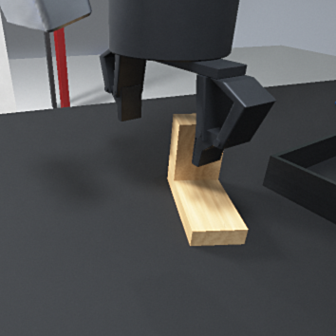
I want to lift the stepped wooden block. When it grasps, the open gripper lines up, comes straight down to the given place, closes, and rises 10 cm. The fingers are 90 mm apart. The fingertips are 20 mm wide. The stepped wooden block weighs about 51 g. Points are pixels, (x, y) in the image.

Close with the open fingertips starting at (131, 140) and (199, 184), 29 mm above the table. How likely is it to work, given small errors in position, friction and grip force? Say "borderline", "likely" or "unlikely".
unlikely
